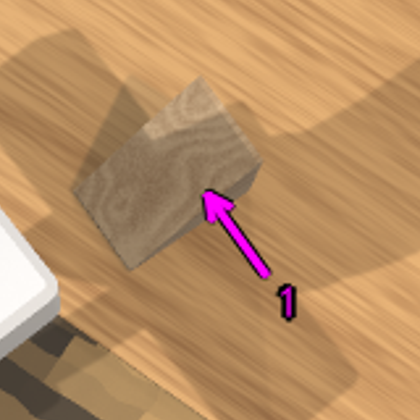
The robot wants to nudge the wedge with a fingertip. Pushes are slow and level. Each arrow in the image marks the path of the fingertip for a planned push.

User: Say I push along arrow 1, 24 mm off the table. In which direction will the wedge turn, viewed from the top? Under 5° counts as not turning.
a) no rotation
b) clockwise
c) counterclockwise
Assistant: a

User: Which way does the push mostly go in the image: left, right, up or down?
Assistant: up

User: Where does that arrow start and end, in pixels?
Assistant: From [265, 273] to [208, 195]
